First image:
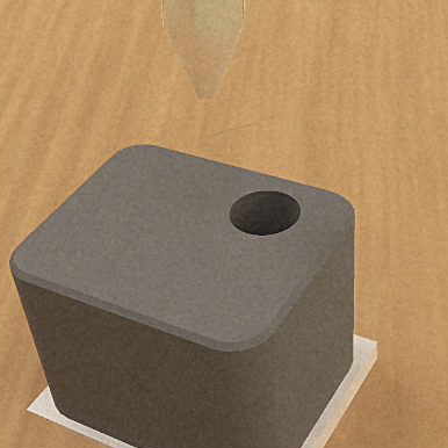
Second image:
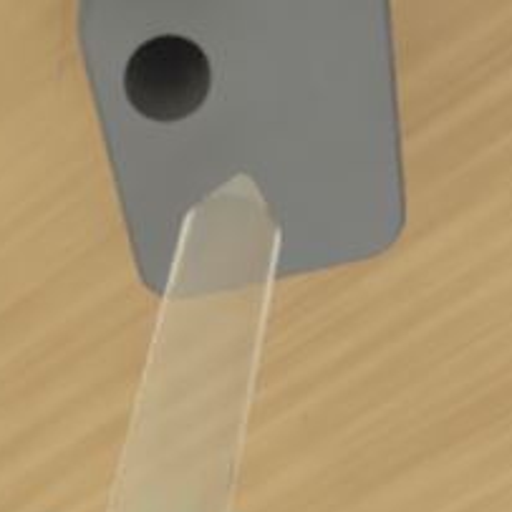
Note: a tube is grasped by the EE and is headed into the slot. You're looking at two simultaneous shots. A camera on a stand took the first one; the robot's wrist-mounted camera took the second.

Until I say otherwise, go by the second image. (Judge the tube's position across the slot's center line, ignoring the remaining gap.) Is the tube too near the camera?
No

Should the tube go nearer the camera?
Yes

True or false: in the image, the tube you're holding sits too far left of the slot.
False

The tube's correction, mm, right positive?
-10.3 mm

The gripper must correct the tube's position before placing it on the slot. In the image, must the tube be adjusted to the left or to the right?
To the left

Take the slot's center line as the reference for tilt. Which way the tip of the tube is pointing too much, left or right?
It points too much to the right.

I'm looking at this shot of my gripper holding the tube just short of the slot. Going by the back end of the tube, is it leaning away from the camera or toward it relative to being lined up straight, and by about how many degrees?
Away from the camera, 4.9°

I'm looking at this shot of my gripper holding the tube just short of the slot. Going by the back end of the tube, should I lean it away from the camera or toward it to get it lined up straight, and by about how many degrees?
Toward the camera, 4.9°

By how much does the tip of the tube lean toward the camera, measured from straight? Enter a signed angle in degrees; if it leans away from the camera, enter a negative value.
4.9°
